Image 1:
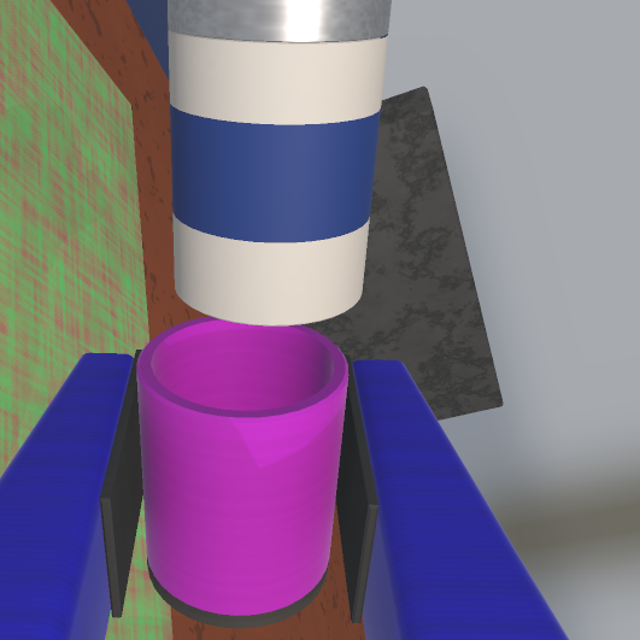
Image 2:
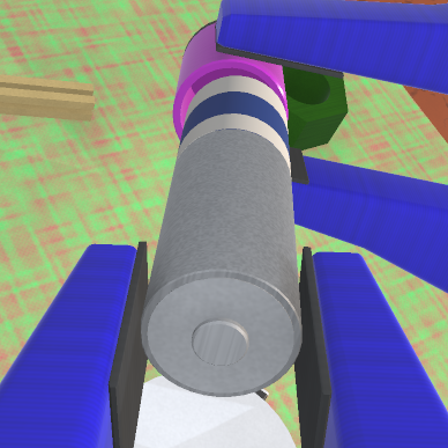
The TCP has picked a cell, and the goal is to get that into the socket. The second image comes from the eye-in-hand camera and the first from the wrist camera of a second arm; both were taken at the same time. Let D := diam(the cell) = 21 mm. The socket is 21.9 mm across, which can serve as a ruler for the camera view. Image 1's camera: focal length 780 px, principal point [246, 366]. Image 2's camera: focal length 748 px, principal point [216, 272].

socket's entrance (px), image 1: [242, 360]
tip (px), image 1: [268, 287]
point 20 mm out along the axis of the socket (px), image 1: [246, 198]
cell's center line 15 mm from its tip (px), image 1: [273, 153]
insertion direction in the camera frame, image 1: [-0.02, 0.86, 0.51]
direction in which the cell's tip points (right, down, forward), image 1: [-0.02, 0.87, 0.49]
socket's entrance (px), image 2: [230, 116]
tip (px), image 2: [236, 124]
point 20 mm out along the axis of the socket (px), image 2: [228, 156]
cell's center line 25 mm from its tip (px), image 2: [232, 179]
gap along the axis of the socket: 10.0 mm
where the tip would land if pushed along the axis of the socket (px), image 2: [236, 106]
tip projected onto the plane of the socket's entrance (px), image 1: [264, 363]
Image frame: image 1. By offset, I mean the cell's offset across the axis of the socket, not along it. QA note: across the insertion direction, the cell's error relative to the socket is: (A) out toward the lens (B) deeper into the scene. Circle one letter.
A
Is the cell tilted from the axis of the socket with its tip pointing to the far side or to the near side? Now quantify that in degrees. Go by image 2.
0°
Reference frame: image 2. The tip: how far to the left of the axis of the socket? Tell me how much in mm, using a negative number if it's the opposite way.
-1.3
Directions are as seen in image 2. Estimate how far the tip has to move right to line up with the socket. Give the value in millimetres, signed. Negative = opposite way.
-1.3
